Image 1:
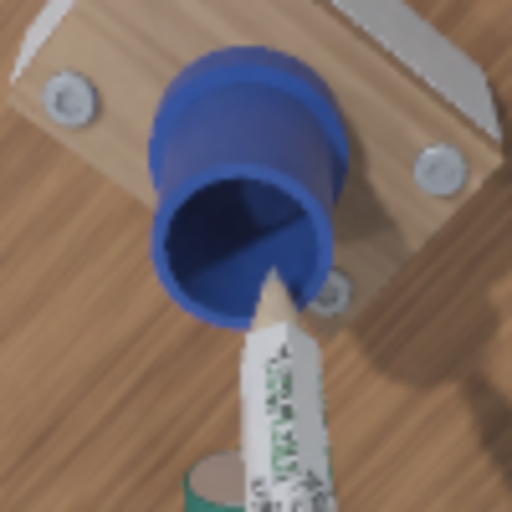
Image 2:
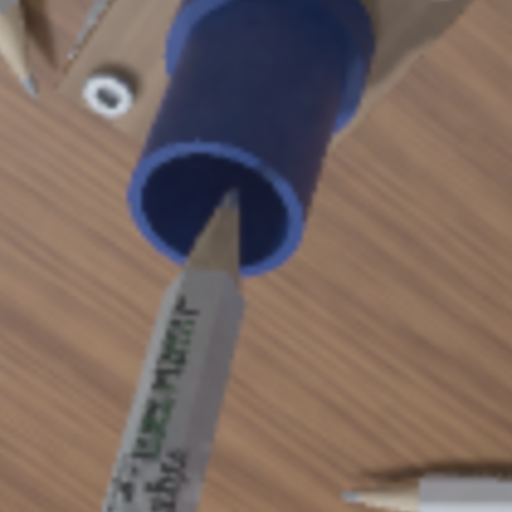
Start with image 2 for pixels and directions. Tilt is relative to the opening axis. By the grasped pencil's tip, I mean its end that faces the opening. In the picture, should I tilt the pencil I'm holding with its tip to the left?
No
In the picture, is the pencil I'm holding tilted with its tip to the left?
Yes
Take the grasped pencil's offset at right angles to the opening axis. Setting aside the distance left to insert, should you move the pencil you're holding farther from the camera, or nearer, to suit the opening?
Farther
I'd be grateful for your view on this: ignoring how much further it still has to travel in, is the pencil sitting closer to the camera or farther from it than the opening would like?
closer
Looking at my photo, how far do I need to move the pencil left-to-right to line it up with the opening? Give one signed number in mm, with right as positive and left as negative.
-1.1 mm
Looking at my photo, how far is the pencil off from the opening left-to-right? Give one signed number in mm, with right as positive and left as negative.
+1.1 mm
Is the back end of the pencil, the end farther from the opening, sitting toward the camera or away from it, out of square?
Toward the camera
